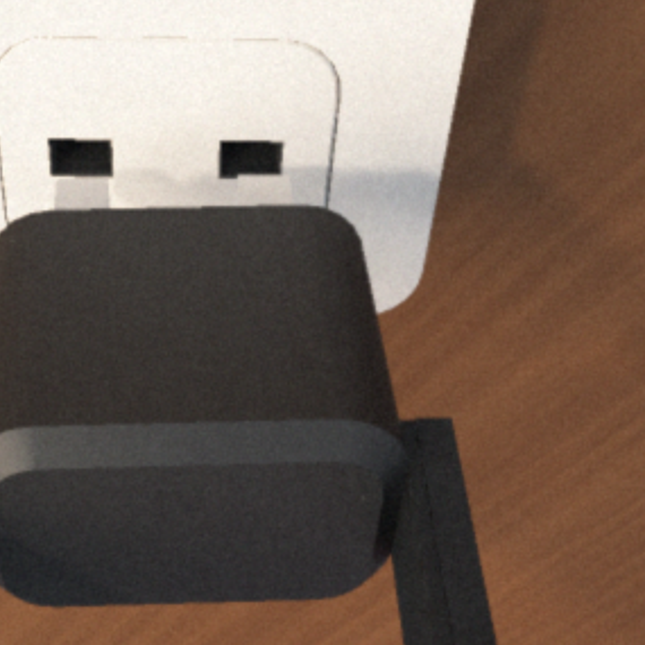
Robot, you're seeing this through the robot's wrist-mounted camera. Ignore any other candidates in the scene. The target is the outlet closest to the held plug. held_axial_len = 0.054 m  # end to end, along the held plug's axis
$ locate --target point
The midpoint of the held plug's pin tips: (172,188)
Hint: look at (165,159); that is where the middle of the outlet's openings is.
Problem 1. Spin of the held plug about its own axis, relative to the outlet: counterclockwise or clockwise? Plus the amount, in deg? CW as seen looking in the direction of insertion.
Counterclockwise, 1°
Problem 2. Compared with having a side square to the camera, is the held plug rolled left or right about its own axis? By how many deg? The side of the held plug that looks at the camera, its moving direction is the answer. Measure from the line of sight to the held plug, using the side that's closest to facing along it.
Right, 1°
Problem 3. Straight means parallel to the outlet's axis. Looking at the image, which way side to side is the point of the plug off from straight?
Left
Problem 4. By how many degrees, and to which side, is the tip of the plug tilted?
2° to the left
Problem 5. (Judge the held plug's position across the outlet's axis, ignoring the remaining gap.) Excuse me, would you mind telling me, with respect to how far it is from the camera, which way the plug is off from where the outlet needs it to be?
Too near the camera
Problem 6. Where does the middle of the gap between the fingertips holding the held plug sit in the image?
(184,460)
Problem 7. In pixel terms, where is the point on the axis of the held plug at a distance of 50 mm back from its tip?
(185,506)
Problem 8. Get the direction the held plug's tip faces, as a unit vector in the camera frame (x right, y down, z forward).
[-0.03, -0.70, 0.71]
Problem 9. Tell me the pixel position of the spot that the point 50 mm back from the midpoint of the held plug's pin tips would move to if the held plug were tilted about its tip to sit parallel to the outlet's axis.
(167,505)
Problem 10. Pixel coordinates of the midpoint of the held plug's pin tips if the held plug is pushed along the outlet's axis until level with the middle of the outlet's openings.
(173,143)
